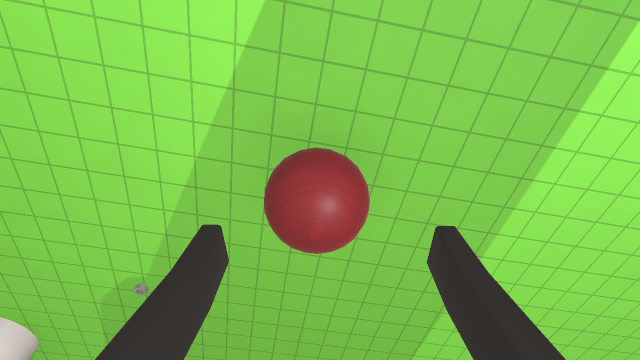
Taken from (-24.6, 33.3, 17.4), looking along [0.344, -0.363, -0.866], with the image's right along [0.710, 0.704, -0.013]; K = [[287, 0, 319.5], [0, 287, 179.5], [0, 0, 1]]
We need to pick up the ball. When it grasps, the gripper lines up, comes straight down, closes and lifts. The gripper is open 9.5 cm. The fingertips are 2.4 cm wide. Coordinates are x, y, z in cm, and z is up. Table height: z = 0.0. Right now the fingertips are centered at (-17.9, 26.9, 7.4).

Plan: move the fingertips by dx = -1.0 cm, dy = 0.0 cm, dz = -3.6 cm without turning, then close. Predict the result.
It's held firmly, and lifts cleanly.

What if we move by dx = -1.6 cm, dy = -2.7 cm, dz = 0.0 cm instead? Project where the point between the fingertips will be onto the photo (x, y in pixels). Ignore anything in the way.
(264, 257)

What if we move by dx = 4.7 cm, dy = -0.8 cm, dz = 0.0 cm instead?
(379, 300)
